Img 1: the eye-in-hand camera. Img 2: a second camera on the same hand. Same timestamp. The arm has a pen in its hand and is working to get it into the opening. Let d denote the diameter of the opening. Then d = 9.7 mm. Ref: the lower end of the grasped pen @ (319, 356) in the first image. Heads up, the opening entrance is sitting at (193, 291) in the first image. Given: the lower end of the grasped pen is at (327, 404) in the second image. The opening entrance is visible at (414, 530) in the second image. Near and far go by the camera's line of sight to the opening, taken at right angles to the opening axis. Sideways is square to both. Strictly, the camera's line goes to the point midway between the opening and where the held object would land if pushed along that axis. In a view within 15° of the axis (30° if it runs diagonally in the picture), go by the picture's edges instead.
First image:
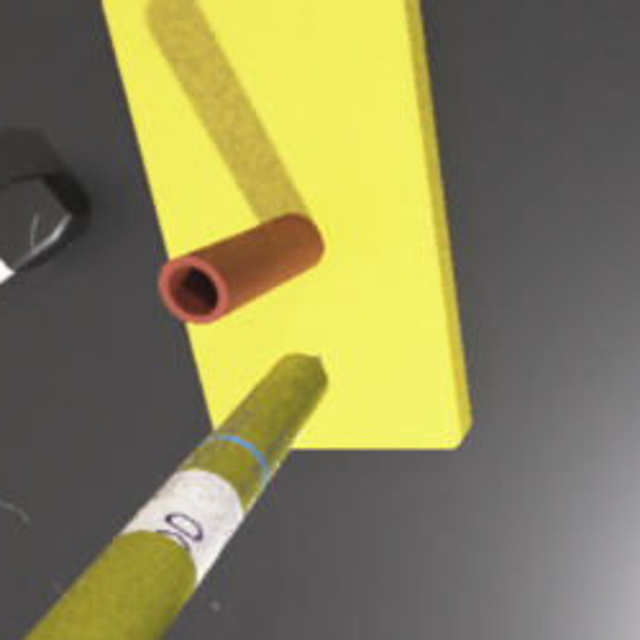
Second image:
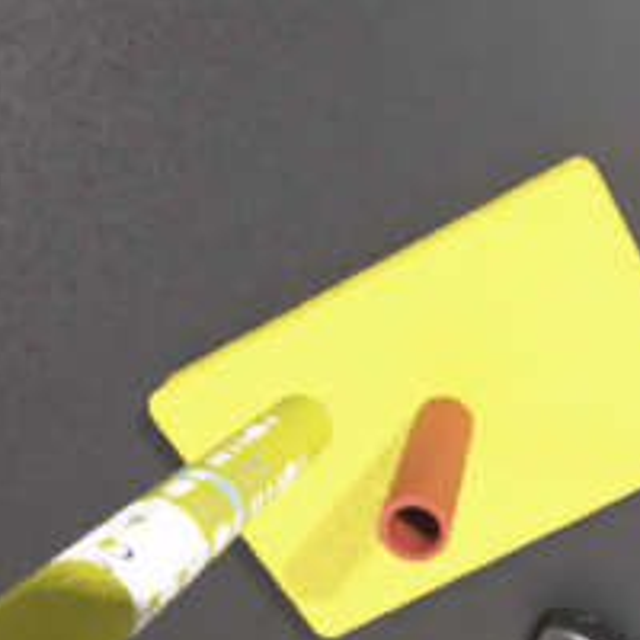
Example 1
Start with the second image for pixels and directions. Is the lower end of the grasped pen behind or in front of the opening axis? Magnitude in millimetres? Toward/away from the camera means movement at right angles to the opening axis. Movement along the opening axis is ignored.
in front, 24 mm
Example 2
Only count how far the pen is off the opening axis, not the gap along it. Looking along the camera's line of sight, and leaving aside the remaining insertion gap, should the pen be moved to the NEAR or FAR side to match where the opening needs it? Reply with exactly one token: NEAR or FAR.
FAR
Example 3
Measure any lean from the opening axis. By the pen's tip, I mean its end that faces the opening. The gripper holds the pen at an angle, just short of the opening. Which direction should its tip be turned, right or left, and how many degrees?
Left, 6 degrees
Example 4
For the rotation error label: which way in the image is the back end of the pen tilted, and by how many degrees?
Left, 6°
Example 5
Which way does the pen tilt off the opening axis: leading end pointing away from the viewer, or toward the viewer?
away
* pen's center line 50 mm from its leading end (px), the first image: (239, 457)
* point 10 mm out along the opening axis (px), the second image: (407, 555)
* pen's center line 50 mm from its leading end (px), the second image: (212, 499)
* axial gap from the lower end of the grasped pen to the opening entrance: 20 mm
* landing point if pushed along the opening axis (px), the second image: (350, 362)
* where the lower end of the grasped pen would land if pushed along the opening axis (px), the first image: (355, 328)
